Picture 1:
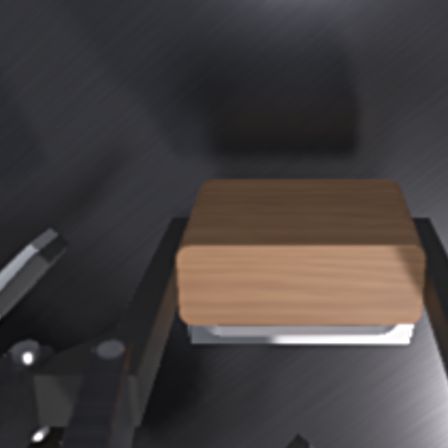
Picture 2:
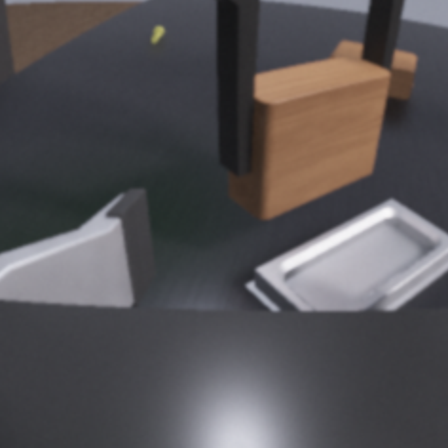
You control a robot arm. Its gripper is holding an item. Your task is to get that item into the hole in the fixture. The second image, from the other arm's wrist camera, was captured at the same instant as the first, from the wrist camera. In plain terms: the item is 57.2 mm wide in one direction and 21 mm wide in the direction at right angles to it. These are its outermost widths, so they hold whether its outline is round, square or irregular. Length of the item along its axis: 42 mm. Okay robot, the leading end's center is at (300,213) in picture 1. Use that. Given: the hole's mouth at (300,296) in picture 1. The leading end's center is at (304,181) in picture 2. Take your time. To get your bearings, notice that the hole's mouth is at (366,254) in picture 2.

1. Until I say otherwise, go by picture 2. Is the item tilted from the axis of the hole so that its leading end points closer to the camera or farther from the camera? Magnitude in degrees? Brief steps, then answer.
Leading end at (304,181)
30 mm back along its center line: (312,107)
If it were straight, that would be at (312,107)
The difference has a component of 0.0 px farther from the camera
At about 1.2 px/mm, that's 0.0 / 1.2 = 0.0 mm
Its tail end leans asin(0.0 / 30) = 0° that way
Answer: 0 deg

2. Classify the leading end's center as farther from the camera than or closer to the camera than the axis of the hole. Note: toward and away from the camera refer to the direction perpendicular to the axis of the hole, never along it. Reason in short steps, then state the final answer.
Picture 2: leading end at (304,181), hole at (366,254)
Picture 1: leading end at (300,213), hole at (300,296)
Let g be the gap along the axis, d the offset away from picture 2's camera, and s the offset to the right in picture 2
s ≈ -26.1 mm
In picture 2 it looks 21.1 mm out along the axis: 0.77 g + 0.63 d + 0.06 s = 21.1
In picture 1 it looks -23.4 mm out along the axis: 0.51 g - 0.55 d + 0.67 s = -23.4
Solving: g = 11.7 mm, d = 21.6 mm
Answer: farther

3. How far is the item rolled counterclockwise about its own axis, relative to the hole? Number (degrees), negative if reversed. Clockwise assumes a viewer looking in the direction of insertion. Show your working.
Across its leading end, its midline runs from (286,169) to (324,194)
Matched to the hole, that would run from (286,169) to (324,194)
So it's rolled about 0°
Answer: 0

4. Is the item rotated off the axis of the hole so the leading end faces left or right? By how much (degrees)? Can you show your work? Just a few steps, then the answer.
Leading end at (304,181)
30 mm back along its center line: (312,107)
If it were straight, that would be at (312,107)
The difference has a component of 0.0 px left
At about 2.95 px/mm, that's 0.0 / 2.95 = 0.0 mm
Its tail end leans asin(0.0 / 30) = 0° that way
Answer: 0 deg
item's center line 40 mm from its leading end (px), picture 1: (300,283)
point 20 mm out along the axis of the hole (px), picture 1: (300,332)
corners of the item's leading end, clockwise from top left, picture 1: (199,179), (401,179), (398,246), (202,246)
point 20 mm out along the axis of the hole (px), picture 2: (376,208)
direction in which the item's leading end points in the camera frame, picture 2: [-0.09, 0.79, 0.61]
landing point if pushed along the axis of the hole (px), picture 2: (301,207)
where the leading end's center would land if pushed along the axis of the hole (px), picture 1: (300,197)

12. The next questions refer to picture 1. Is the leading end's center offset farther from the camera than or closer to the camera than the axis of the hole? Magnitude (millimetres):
closer, 34.0 mm

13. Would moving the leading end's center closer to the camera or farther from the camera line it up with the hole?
farther
